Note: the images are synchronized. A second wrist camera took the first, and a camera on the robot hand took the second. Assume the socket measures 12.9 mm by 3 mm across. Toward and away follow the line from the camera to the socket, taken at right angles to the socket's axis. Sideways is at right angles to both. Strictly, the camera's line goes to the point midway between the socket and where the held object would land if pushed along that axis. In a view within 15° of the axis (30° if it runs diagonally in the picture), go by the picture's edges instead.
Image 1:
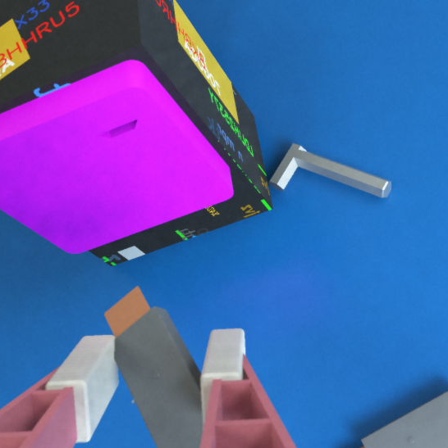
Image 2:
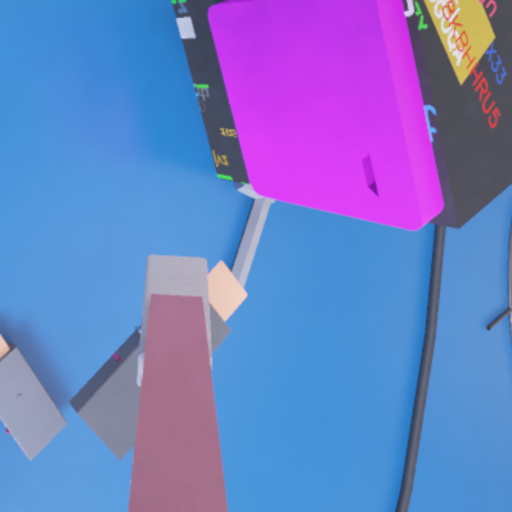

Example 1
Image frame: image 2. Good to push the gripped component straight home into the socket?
No. Tilt the gripped component's tail end 13 deg up in the image and 16 deg towards the camera, pivoting on its tip. Twist it 5 deg clockwise, as seen from its tail end. Shift the gripped component 2 mm up in the image and 3 mm away from the camera. Then guide it straight in.
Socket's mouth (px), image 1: (119, 130)
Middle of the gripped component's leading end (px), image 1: (123, 300)
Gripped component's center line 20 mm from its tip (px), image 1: (161, 374)
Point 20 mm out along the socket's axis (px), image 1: (123, 191)
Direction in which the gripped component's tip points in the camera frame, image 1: [-0.52, -0.70, 0.49]
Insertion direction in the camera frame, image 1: [-0.18, -0.82, 0.55]
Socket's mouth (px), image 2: (369, 173)
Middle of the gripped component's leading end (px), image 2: (232, 276)
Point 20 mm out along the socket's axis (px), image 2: (318, 207)
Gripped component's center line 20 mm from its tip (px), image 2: (165, 352)
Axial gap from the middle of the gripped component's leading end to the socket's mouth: 51 mm
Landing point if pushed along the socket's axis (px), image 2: (379, 176)
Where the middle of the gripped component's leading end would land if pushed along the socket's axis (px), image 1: (113, 124)

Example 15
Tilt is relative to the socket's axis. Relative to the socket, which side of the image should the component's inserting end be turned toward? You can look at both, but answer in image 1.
Right

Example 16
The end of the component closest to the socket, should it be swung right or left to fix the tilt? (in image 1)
It should be swung right.

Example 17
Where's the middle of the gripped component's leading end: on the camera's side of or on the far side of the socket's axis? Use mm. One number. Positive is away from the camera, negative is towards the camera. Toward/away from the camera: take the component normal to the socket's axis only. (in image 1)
-3

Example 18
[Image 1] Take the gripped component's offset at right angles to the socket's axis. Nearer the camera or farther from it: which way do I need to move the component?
Farther from it.
